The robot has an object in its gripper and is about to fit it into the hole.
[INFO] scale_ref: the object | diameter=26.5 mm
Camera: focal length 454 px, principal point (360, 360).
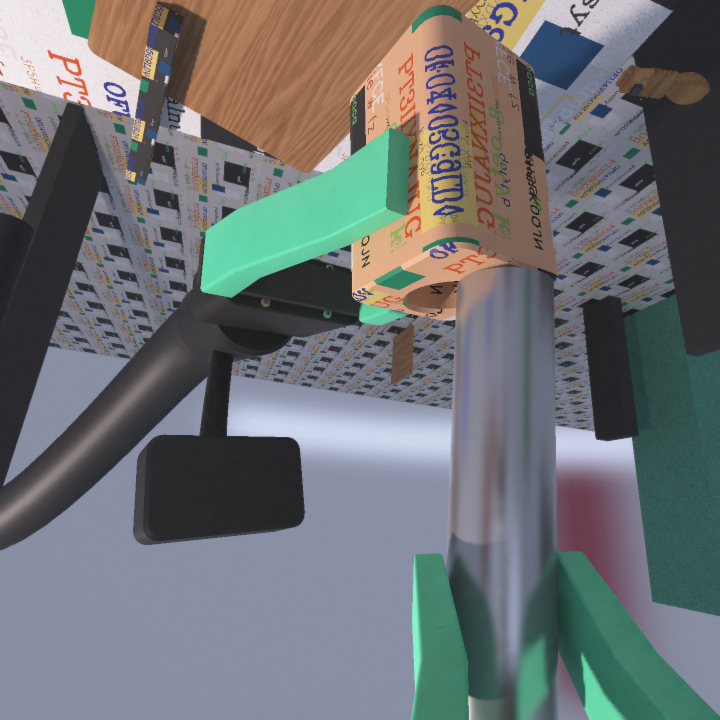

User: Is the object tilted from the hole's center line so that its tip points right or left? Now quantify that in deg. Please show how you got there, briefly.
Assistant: Tip at (503, 286)
50 mm back along its center line: (501, 465)
If it were straight, that would be at (519, 465)
The difference has a component of 18.6 px left
At about 3.99 px/mm, that's 18.6 / 3.99 = 4.7 mm
Its rear end leans asin(4.7 / 50) = 5° that way, so its tip points right
Answer: Right, 5°

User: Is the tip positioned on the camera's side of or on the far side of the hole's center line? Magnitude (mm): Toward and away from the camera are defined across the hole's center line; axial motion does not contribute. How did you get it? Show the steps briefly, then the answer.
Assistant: Tip at (503, 286), hole at (449, 299)
Gap along the axis ≈ 1.4 mm
Pushed straight in, it lands at (503, 281)
Its miss has a component of 11.5 px towards the camera
Scale that way ≈ 1.16 px/mm
Offset = 11.5 / 1.16 = 9.9 mm
Answer: Camera's side, 9.9 mm
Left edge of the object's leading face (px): (456, 287)
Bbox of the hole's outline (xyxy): [406, 283, 493, 312]
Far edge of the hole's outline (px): (452, 312)
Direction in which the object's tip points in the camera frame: [0.08, -0.97, 0.22]
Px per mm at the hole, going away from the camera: 1.1
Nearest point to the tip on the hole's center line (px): (449, 303)
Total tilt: 6°
